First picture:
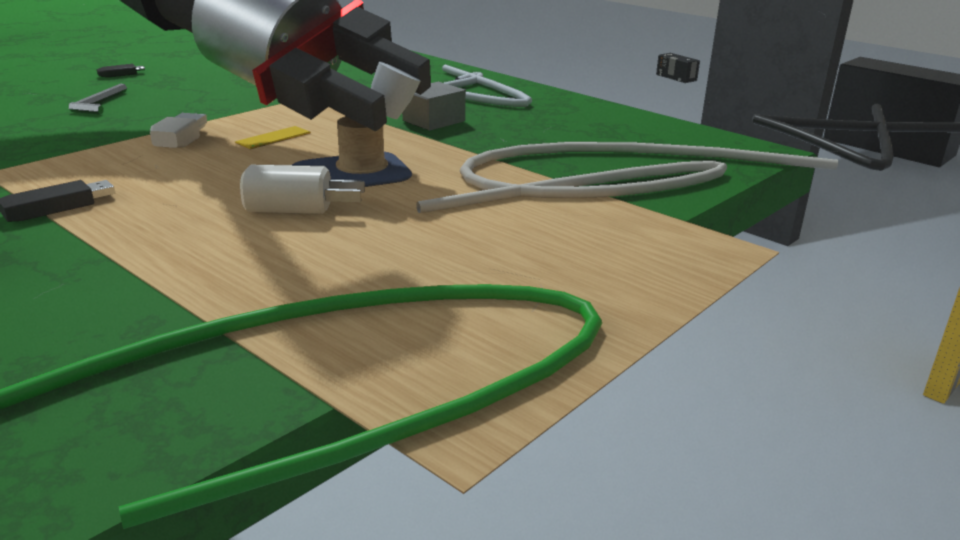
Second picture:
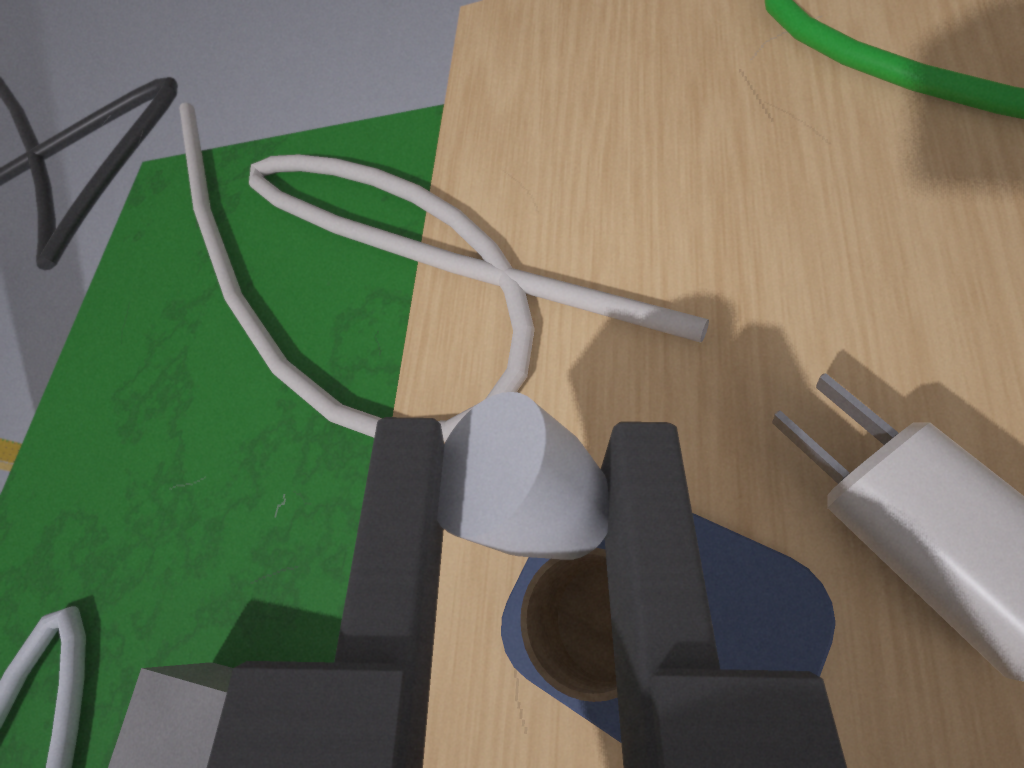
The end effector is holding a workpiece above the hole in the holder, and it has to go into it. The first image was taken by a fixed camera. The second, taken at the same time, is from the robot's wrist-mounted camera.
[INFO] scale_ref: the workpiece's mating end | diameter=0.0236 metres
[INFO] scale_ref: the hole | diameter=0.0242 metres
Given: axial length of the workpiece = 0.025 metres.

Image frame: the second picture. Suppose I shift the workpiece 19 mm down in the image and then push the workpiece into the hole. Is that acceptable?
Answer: No. Tilt the workpiece's rear end 23 deg right and 12 deg down in the image, pivoting on its leading end. Then make that move, and push it straight in.
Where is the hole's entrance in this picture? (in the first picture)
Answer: [360, 121]
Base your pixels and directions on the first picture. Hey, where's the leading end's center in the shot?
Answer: [382, 112]
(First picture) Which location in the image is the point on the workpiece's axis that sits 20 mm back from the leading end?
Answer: [396, 79]
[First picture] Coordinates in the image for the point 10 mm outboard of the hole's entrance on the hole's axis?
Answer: [359, 104]
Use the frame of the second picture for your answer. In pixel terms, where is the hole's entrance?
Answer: [588, 620]
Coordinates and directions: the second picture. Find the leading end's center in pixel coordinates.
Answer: [574, 511]
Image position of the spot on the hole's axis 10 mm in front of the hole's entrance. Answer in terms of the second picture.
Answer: [576, 620]
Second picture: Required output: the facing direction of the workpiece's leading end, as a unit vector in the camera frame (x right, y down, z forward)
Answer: [0.65, 0.47, 0.60]
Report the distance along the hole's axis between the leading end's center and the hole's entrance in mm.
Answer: 9 mm
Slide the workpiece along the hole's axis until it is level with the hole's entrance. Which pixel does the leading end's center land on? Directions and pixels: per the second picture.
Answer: [584, 519]
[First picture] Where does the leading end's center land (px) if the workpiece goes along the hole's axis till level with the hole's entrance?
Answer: [383, 127]
